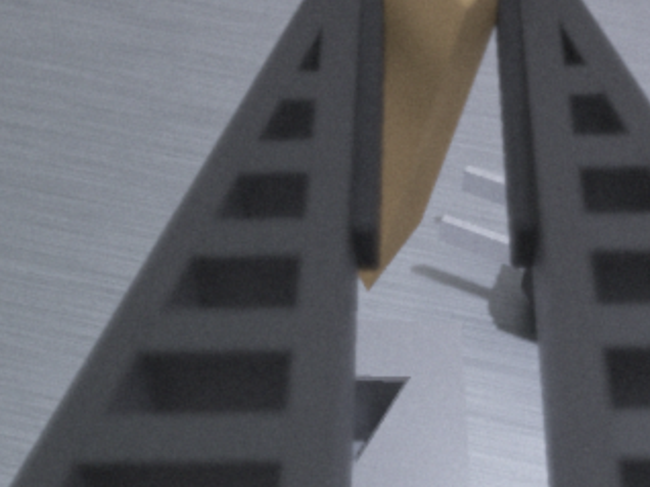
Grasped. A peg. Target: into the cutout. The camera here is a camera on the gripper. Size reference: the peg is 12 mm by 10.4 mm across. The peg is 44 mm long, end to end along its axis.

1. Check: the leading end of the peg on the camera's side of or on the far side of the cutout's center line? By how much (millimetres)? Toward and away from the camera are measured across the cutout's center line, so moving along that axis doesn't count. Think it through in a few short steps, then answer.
Tip at (369, 242), cutout at (357, 404)
Gap along the axis ≈ 35.5 mm
Pushed straight in, it lands at (357, 393)
Its miss has a component of 10.3 px away from the camera
Scale that way ≈ 6.77 px/mm
Offset = 10.3 / 6.77 = 1.5 mm
Answer: far side, 1.5 mm
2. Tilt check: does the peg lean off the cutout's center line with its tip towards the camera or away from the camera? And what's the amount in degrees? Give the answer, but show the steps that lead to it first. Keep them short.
If it were straight, the peg would be seen about 35° from end-on
It's seen about 37° from end-on
Its upper end leans 37 - 35 = 2° away from the camera, so its tip points towards the camera
Answer: towards, 2°
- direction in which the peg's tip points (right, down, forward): [-0.21, 0.67, 0.71]
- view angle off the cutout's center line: 28°
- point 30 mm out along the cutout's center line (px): (367, 280)
